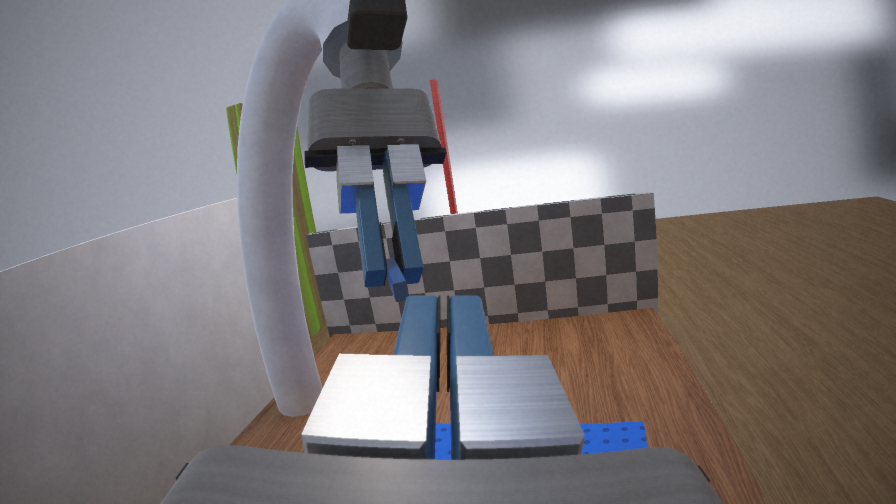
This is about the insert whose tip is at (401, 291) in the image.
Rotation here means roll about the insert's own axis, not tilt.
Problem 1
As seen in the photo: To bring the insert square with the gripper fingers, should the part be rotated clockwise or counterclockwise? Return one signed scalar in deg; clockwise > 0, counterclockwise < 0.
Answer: +8.6

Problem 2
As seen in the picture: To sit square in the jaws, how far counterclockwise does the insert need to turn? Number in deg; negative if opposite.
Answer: -8.6

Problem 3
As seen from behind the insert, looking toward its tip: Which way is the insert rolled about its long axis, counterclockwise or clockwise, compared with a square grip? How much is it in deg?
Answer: 8.6° clockwise

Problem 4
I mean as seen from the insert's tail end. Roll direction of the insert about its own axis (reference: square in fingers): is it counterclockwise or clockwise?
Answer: clockwise
